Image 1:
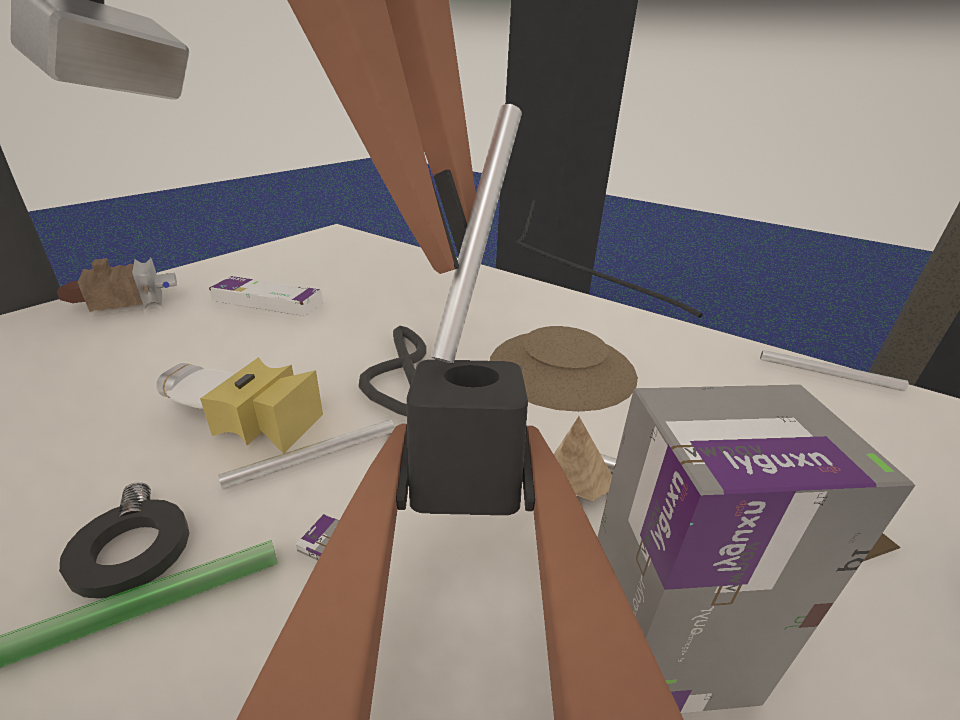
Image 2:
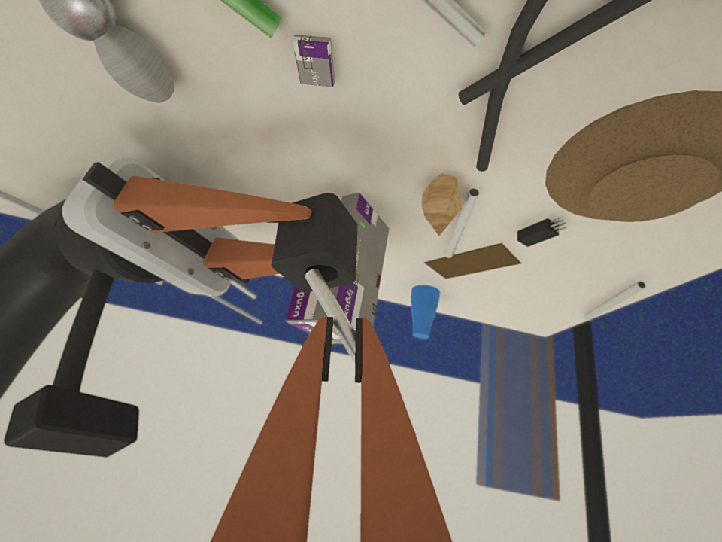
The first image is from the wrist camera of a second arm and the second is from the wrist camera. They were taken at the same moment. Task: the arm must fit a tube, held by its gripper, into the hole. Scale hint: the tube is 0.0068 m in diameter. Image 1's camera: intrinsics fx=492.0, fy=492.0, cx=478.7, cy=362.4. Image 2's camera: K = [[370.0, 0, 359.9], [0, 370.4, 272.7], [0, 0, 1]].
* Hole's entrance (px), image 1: [471, 375]
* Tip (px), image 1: [442, 360]
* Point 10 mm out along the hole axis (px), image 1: [472, 343]
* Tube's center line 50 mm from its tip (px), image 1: [486, 199]
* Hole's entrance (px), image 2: [321, 273]
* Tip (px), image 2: [311, 273]
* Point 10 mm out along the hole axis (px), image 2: [320, 292]
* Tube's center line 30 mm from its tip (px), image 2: [343, 327]
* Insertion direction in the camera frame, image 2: [0.03, -0.87, 0.50]
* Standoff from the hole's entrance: 4.5 mm
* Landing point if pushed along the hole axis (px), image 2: [312, 264]
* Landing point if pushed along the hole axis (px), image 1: [442, 374]

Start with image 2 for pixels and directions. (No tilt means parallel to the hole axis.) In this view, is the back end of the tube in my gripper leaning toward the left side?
No

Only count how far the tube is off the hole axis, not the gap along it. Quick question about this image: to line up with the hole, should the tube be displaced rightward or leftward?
It should be displaced rightward.

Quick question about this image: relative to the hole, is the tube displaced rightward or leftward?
It's displaced leftward.

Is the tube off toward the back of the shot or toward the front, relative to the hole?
Toward the front

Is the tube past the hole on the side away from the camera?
No
